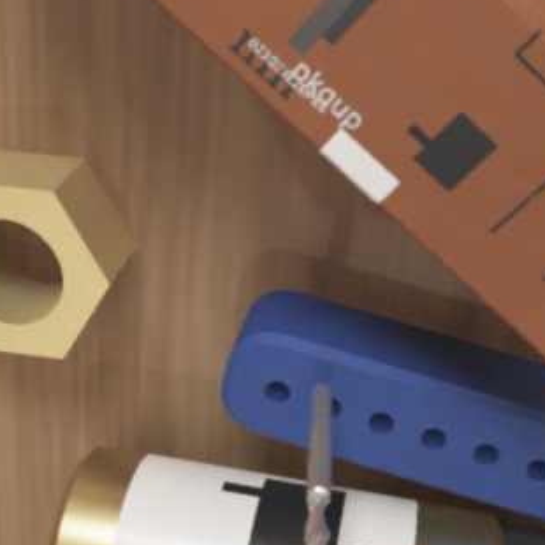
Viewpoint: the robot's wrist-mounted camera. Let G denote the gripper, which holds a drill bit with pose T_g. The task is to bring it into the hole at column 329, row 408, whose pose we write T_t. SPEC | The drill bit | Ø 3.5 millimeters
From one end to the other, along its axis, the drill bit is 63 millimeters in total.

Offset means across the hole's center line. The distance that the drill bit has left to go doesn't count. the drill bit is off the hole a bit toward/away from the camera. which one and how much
toward, 4.9 mm
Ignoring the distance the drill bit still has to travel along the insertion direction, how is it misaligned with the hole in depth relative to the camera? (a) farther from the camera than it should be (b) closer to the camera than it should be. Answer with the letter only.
b
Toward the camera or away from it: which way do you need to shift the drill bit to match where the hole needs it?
Away
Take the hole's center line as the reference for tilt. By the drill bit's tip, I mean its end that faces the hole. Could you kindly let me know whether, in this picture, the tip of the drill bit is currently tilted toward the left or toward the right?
The tip is tilted toward the left.
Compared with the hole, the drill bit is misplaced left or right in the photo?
Left
